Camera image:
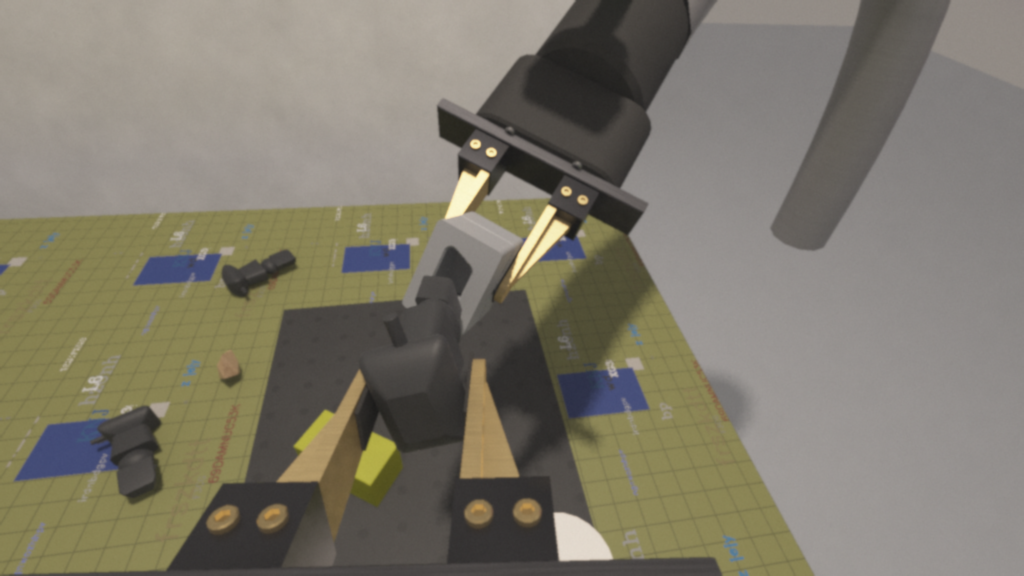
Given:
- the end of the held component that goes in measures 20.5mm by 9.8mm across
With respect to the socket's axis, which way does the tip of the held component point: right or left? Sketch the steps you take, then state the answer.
Tip at (445, 294)
50 mm back along its center line: (425, 378)
If it were straight, that would be at (372, 341)
The difference has a component of 45.3 px right
At about 3.43 px/mm, that's 45.3 / 3.43 = 13.2 mm
Its tail end leans asin(13.2 / 50) = 15° that way, so its tip points left
Answer: Left
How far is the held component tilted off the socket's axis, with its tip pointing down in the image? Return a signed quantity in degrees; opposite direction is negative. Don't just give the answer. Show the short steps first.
Tip at (445, 294)
50 mm back along its center line: (425, 378)
If it were straight, that would be at (372, 341)
The difference has a component of 36.1 px down in the image
At about 3.51 px/mm, that's 36.1 / 3.51 = 10.3 mm
Its tail end leans asin(10.3 / 50) = 12° that way, so its tip points up in the image
Answer: -12
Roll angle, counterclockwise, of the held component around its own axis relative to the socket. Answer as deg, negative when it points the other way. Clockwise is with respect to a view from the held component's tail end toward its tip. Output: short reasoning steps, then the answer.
Across its tip, its midline runs from (434, 296) to (455, 291)
Matched to the socket, that would run from (434, 290) to (455, 298)
So it's rolled about 39° counterclockwise
Answer: 39
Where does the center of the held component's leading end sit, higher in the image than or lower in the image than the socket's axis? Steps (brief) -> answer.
Tip at (445, 294), socket at (449, 280)
Gap along the axis ≈ 4.5 mm
Pushed straight in, it lands at (449, 291)
Its miss has a component of 11.1 px down in the image
Scale that way ≈ 2.62 px/mm
Offset = 11.1 / 2.62 = 4.2 mm
Answer: Lower
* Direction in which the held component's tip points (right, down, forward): [-0.02, -0.43, 0.90]
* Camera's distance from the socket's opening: 17.8 cm
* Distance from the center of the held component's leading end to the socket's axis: 4.2 mm
